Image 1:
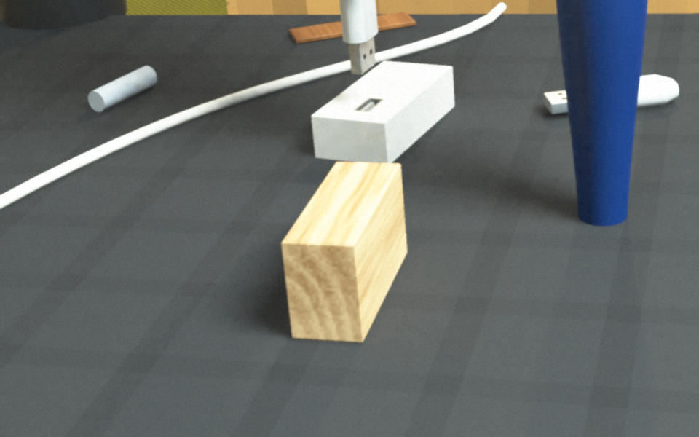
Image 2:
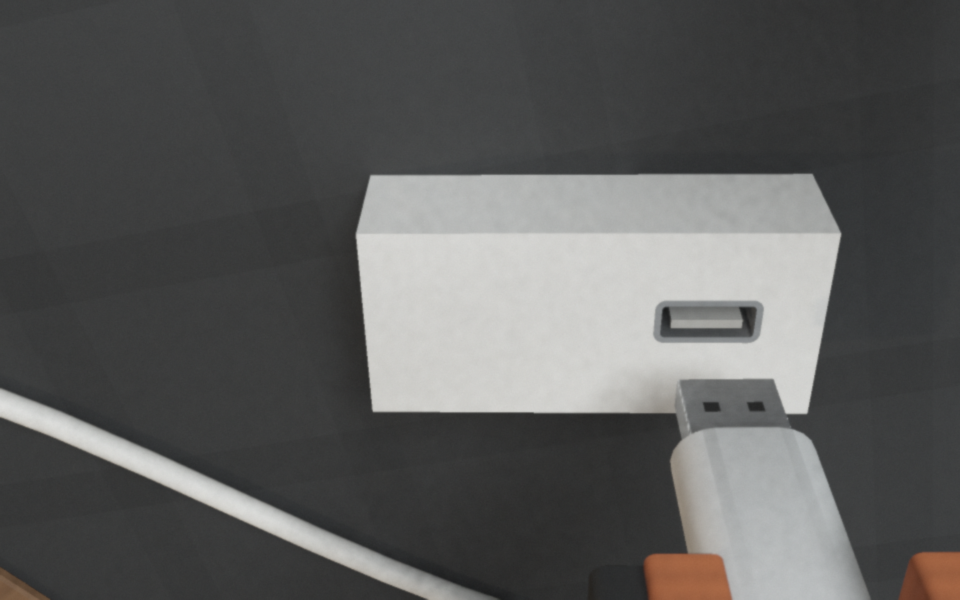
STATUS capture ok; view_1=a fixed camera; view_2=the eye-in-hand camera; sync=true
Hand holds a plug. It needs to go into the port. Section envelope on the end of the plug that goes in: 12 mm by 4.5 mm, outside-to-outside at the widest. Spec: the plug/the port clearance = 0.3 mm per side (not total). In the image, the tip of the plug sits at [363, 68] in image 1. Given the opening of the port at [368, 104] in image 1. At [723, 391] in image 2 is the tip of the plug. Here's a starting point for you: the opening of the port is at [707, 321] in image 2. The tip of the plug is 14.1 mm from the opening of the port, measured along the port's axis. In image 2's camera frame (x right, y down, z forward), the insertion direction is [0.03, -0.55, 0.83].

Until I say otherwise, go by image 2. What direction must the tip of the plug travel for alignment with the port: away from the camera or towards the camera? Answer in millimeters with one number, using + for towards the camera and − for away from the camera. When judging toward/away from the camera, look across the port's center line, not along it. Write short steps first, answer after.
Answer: Image 2: tip at [723, 391], port at [707, 321]
Image 1: tip at [363, 68], port at [368, 104]
Let g be the gap along the axis, d the offset away from image 2's camera, and s the offset to the right in image 2
s ≈ -0.2 mm
In image 2 it looks 9.0 mm out along the axis: 0.59 g + 0.81 d = 9.0
In image 1 it looks 13.3 mm out along the axis: 0.94 g + 0.07 d - 0.34 s = 13.3
Solving: g = 14.0 mm, d = 0.9 mm
=> 0.9
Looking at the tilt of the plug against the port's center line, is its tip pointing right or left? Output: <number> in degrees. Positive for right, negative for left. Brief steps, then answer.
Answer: Tip at [723, 391]
30 mm back along its center line: [775, 574]
If it were straight, that would be at [768, 574]
The difference has a component of 6.3 px right
At about 9.99 px/mm, that's 6.3 / 9.99 = 0.6 mm
Its tail end leans asin(0.6 / 30) = 1° that way, so its tip points left
=> -1
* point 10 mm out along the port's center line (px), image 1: [366, 79]
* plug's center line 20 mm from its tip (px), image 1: [358, 16]
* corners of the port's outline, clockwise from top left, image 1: [355, 110], [370, 98], [382, 99], [367, 111]
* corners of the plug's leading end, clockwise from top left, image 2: [676, 378], [774, 377], [769, 405], [674, 406]
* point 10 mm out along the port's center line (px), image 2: [719, 366]
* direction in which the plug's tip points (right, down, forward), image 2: [0.01, -0.55, 0.83]
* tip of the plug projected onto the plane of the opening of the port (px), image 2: [707, 327]
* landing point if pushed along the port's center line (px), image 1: [366, 104]
